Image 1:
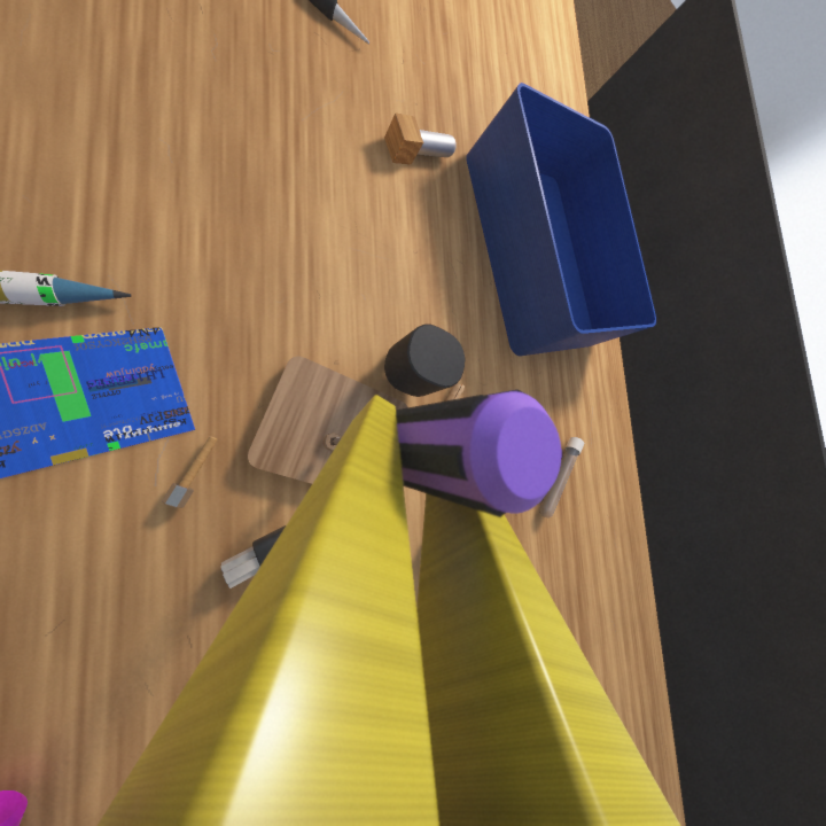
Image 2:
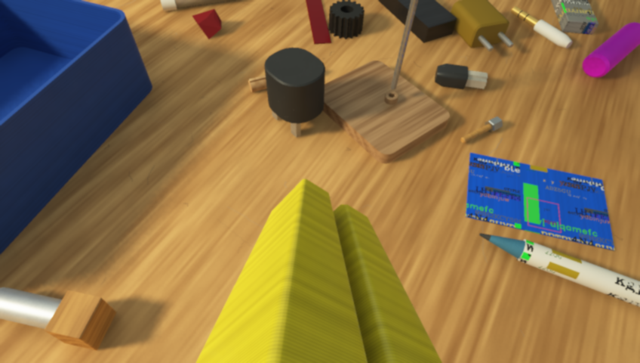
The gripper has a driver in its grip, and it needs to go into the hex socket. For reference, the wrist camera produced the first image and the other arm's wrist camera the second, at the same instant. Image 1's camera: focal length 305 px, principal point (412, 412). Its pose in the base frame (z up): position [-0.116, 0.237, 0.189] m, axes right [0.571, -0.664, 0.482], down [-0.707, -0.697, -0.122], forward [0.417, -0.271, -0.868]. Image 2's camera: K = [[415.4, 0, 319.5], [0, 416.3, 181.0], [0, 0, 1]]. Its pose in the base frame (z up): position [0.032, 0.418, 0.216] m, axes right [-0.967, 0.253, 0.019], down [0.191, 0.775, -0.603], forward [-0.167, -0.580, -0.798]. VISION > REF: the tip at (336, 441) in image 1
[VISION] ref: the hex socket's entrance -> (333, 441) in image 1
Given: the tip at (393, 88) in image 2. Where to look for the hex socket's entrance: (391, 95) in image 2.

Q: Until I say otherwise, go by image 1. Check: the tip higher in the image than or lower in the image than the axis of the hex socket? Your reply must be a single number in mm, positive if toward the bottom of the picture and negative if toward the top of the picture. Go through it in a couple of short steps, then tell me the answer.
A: Tip at (336, 441), hex socket at (333, 441)
Gap along the axis ≈ 6.4 mm
Pushed straight in, it lands at (333, 441)
Its miss has a component of 0.1 px toward the top of the picture
Scale that way ≈ 1.76 px/mm
Offset = 0.1 / 1.76 = 0.1 mm
So: -0.1
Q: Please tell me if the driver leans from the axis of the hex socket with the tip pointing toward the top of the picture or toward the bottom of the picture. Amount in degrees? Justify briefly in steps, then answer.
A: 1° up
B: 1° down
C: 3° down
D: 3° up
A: Tip at (336, 441)
50 mm back along its center line: (367, 442)
If it were straight, that would be at (368, 436)
The difference has a component of 6.9 px toward the bottom of the picture
At about 2.45 px/mm, that's 6.9 / 2.45 = 2.8 mm
Its tail end leans asin(2.8 / 50) = 3° that way, so its tip points toward the top of the picture
So: D
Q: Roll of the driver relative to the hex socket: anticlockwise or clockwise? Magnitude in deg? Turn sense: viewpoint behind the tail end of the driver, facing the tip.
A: Unclear from this view: somewhere between 24° clockwise and 14° anticlockwise. A closer look or another angle would help.
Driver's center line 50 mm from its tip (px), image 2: (409, 22)
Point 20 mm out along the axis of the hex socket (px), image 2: (396, 72)
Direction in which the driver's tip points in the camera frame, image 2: [-0.06, 0.63, 0.77]
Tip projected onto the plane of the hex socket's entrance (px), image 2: (391, 95)
